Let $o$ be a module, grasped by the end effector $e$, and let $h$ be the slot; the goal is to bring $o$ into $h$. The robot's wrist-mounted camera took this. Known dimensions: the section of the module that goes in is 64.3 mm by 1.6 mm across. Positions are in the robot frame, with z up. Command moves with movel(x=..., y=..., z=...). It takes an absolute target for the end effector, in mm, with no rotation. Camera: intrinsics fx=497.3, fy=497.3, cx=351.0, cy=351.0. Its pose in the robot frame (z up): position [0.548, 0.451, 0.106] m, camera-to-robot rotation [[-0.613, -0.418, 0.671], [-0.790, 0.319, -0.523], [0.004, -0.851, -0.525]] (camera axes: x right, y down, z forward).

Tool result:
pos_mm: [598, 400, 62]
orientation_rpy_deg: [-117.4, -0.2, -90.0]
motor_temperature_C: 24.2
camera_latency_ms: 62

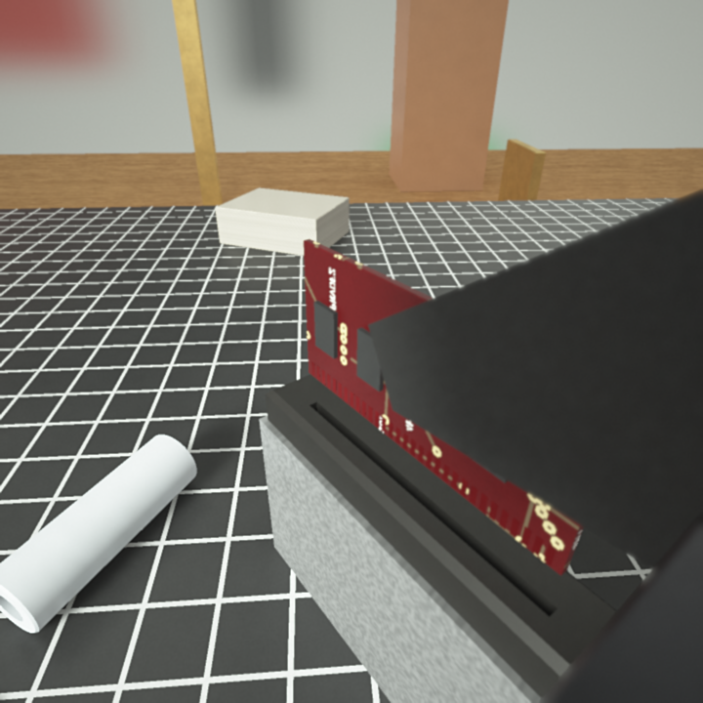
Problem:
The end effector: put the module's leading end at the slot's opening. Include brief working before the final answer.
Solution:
Now at [598, 400, 62]
Move by [0, 0, -9]
x: 598 + 0 = 598
y: 400 + 0 = 400
z: 62 - 9 = 53
So: movel(x=598, y=400, z=53)
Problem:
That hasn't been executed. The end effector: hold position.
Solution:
movel(x=598, y=400, z=62)
